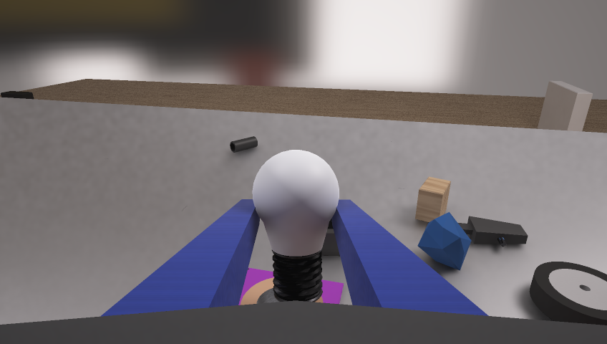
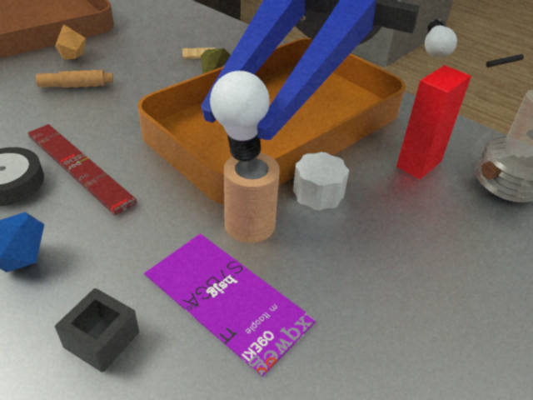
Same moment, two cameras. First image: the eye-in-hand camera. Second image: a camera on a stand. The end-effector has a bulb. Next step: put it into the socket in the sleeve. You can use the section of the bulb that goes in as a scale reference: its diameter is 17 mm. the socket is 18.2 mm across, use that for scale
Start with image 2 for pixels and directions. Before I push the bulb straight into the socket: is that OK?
Not yet. Tilt the bulb's tail end 5° right and 12° away from the camera, pivoting on its leading end. Move the bulb 3.4 mm right and 5.9 mm towards the camera. Then guide it straight in.
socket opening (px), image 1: [281, 303]
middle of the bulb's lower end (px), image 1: [297, 293]
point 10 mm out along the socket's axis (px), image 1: [281, 280]
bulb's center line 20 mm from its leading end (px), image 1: [296, 237]
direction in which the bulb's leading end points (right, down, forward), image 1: [0.02, 0.99, 0.16]
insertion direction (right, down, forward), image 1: [0.00, 0.93, 0.37]
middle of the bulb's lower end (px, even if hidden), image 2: [245, 150]
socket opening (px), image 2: [251, 168]
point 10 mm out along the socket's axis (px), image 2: [252, 153]
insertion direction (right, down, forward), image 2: [-0.04, 0.75, 0.66]
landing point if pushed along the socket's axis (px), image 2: [245, 161]
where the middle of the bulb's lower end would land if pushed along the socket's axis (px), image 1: [298, 311]
